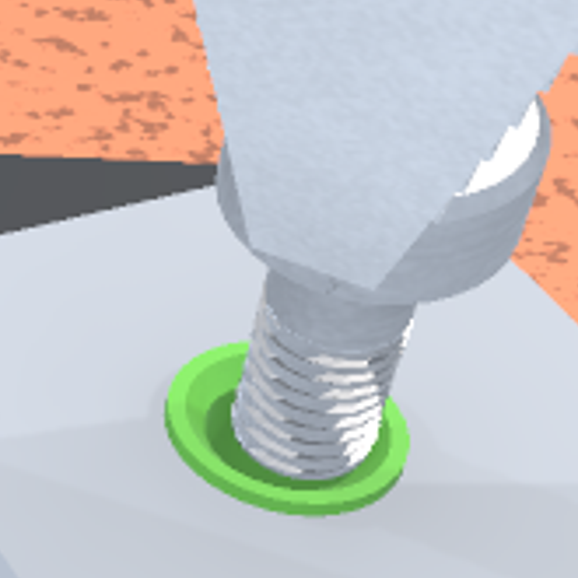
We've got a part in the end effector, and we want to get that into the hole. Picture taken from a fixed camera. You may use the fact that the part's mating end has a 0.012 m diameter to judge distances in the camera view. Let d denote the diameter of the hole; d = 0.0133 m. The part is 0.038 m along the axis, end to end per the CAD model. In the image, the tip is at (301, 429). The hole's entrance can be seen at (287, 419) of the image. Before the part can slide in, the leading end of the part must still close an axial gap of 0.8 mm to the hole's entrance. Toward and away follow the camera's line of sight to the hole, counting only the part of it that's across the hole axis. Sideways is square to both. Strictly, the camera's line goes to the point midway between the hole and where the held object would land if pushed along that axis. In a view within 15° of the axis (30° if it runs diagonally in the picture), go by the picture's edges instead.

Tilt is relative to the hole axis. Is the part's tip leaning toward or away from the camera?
It's leaning away from the camera.
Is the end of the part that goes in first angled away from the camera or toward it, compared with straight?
away
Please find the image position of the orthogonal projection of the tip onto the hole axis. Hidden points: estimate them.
(289, 412)
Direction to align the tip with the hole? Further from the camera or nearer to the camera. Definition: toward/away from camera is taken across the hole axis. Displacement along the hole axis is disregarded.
Further
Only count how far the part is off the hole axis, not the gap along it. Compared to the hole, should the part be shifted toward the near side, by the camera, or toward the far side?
Toward the far side, 1.7 mm.
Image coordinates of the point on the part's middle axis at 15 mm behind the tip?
(335, 310)
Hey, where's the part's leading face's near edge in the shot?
(286, 478)
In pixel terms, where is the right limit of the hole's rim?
(365, 442)
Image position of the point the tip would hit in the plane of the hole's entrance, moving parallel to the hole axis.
(298, 436)
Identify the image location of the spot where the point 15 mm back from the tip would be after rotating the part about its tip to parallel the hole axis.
(343, 296)
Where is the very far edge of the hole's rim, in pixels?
(302, 372)
